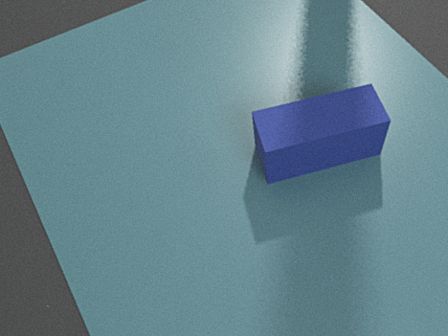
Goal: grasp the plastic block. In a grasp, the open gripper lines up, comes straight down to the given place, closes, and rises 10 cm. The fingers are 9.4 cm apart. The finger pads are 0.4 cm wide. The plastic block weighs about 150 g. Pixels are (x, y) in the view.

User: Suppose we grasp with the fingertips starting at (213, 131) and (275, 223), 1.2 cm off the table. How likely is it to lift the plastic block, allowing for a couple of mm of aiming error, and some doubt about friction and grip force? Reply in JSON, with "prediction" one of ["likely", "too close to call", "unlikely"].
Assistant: {"prediction": "unlikely"}
